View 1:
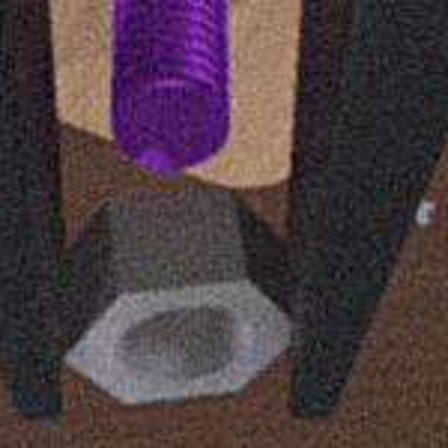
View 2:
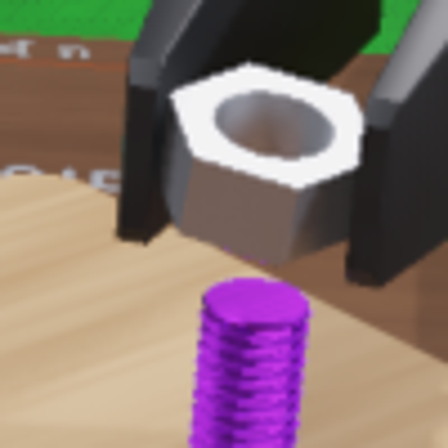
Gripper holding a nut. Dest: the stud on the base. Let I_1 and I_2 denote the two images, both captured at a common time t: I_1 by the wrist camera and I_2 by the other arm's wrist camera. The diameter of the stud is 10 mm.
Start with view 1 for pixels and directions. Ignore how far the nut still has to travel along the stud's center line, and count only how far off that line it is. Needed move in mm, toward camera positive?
2.9 mm
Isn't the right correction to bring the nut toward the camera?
Yes
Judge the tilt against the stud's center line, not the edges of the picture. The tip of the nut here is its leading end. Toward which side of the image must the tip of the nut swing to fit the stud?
Right
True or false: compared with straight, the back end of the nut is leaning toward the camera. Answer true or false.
false
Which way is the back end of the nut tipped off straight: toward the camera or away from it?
The back end is tipped away from the camera.
